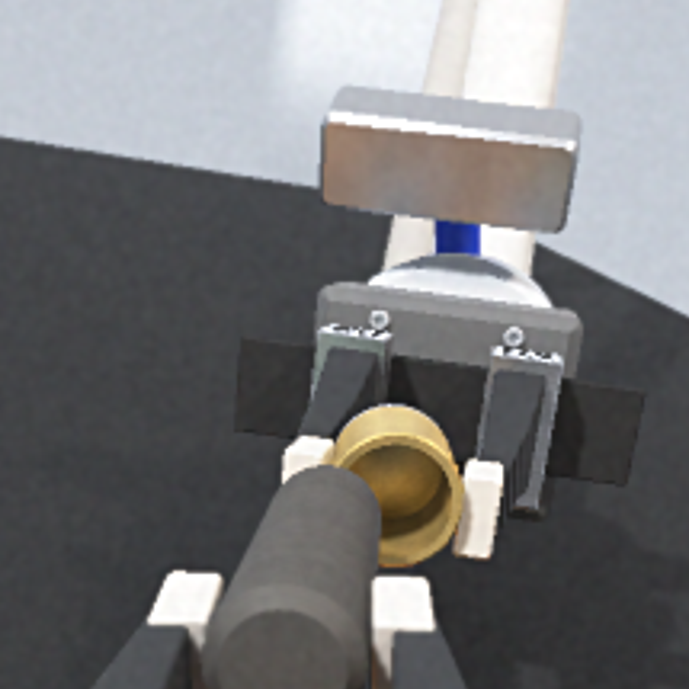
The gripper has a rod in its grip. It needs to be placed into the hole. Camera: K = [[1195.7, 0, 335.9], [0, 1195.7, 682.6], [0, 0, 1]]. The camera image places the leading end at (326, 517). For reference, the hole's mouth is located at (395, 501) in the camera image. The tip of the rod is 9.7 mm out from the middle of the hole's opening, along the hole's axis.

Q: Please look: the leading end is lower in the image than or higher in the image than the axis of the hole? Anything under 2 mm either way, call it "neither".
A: neither

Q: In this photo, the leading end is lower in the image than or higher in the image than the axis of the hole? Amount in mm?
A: 0.3 mm lower

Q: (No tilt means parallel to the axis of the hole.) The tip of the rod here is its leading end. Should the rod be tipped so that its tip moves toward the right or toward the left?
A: Its tip should move toward the left.

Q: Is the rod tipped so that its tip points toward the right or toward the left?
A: Its tip points toward the right.

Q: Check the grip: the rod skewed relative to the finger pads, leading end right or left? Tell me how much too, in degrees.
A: 2 degrees right

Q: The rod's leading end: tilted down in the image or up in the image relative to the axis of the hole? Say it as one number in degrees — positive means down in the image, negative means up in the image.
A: 1

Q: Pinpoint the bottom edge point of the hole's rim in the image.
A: (394, 557)

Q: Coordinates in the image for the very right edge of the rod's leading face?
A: (368, 518)

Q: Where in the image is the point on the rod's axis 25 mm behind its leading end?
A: (314, 559)

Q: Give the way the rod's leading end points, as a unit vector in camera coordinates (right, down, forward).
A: [0.06, -0.35, 0.93]

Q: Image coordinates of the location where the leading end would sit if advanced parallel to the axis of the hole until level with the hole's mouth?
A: (328, 503)

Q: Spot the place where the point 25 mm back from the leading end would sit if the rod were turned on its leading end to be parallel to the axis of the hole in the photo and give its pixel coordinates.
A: (321, 561)
